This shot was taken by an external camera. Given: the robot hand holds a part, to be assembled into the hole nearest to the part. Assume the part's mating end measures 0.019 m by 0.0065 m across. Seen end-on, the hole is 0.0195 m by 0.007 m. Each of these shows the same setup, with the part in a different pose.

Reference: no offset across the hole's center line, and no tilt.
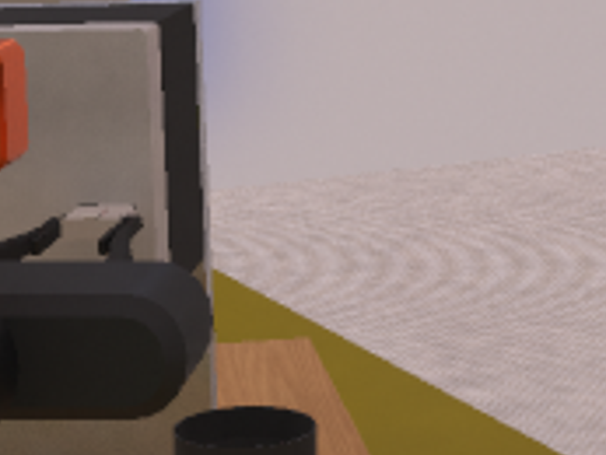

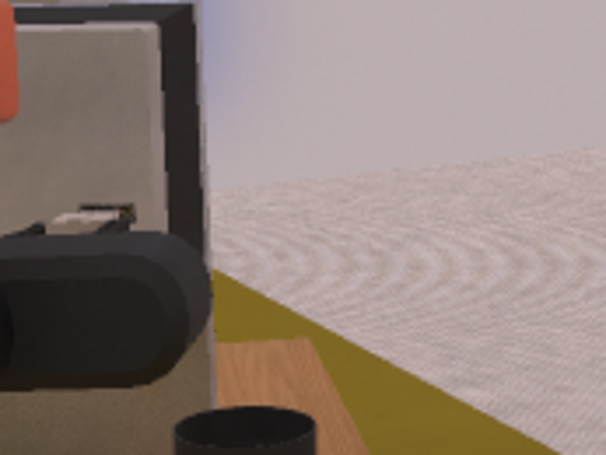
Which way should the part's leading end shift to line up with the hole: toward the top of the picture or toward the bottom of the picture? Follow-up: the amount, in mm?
down, 1.9 mm

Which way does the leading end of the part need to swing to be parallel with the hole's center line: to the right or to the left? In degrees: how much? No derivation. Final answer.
right, 1°

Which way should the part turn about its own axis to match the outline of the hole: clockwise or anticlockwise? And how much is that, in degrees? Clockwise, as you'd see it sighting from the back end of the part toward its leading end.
clockwise, 2°

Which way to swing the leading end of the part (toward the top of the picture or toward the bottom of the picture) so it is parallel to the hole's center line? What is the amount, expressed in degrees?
up, 4°

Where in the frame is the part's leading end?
(91, 221)

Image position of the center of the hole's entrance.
(107, 214)

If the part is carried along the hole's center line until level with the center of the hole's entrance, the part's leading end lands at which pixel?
(106, 208)

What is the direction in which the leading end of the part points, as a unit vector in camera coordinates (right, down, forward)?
[0.12, -0.03, 0.99]

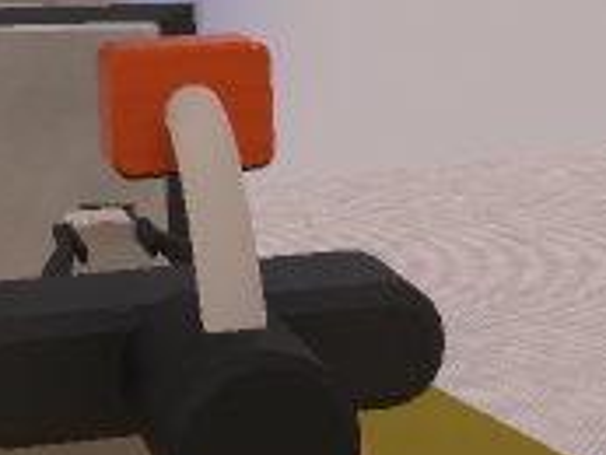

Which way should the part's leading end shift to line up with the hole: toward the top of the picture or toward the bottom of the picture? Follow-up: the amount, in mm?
down, 2.6 mm

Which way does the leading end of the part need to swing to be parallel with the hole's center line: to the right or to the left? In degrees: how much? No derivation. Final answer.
right, 21°

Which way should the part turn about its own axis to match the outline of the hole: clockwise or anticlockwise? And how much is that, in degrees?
0°

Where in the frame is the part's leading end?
(93, 219)

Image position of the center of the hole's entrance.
(107, 214)

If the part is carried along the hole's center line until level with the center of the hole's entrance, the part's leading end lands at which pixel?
(108, 206)

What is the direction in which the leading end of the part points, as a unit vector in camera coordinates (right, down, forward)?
[-0.22, -0.09, 0.97]
